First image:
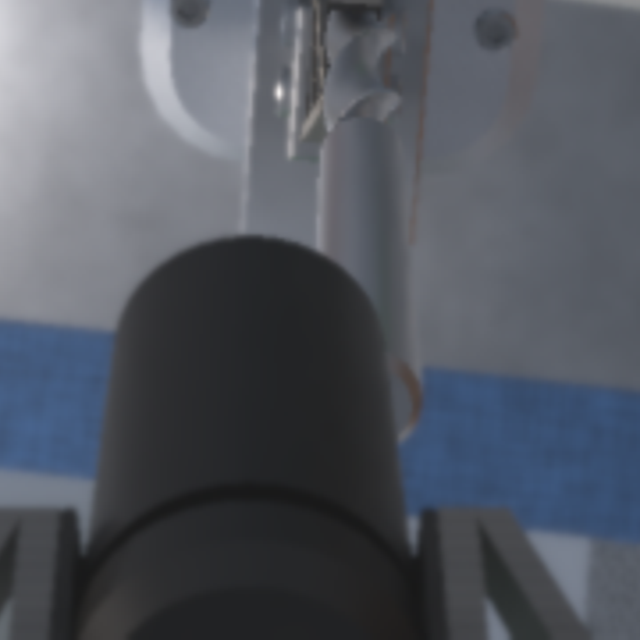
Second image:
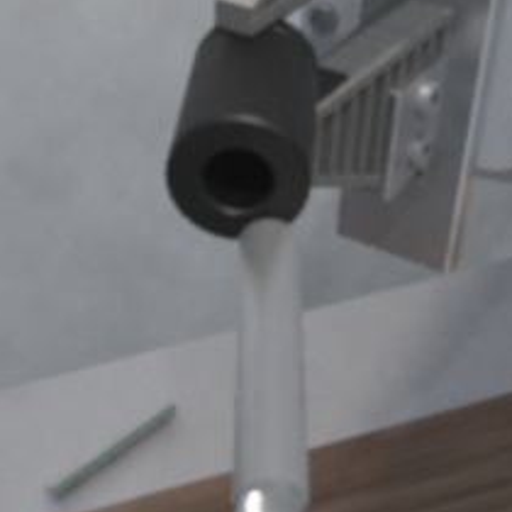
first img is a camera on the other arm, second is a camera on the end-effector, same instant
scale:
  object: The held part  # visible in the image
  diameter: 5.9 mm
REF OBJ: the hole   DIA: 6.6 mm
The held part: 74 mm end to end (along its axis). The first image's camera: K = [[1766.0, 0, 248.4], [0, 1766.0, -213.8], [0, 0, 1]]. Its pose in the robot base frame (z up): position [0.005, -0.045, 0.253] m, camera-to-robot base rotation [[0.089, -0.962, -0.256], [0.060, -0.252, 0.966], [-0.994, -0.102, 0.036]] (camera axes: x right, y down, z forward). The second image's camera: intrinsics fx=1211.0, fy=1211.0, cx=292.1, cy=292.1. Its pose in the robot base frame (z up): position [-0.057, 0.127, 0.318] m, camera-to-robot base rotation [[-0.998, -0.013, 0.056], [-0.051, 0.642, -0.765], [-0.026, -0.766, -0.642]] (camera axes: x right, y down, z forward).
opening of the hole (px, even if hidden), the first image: (248, 353)
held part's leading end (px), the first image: (366, 406)
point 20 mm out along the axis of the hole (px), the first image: (248, 168)
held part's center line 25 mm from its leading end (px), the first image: (363, 203)
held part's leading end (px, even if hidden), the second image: (269, 240)
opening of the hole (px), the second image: (237, 182)
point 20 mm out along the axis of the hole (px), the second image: (215, 311)
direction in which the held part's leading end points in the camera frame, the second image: [-0.02, -0.64, 0.76]
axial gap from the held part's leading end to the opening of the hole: 0 mm
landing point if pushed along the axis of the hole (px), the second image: (269, 237)
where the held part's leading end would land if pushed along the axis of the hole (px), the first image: (366, 410)
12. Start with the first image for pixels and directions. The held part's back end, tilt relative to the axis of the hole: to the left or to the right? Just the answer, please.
right
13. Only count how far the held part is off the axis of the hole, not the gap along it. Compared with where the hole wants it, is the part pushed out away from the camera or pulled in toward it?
Pushed out
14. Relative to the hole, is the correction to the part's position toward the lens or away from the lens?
Toward the lens
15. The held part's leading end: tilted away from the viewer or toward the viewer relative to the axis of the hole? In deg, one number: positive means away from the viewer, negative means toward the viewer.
-4.5
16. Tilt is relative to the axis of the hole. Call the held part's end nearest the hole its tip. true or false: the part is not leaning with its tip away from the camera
true
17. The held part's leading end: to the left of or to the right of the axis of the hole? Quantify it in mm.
6 mm right
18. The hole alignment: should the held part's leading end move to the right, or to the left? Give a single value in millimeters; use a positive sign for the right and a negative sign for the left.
-6
